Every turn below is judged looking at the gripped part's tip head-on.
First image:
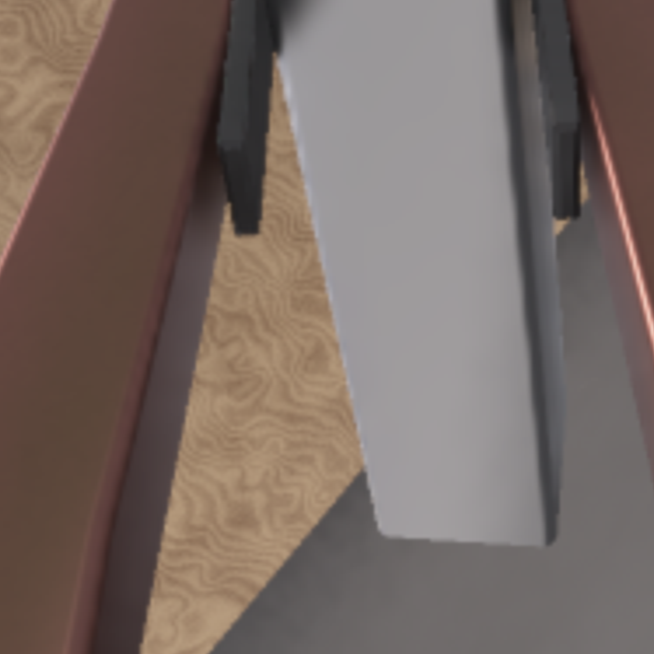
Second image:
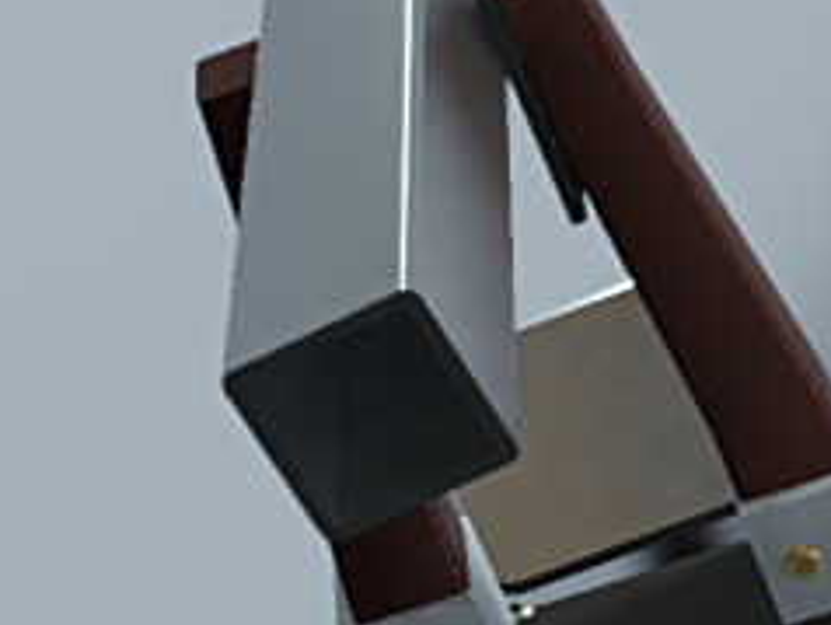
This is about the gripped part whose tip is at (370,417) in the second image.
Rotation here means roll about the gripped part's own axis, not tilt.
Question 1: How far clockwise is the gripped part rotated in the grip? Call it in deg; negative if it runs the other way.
-8

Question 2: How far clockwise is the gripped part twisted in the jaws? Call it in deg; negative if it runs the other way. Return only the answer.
-8

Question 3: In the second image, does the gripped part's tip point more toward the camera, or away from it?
toward
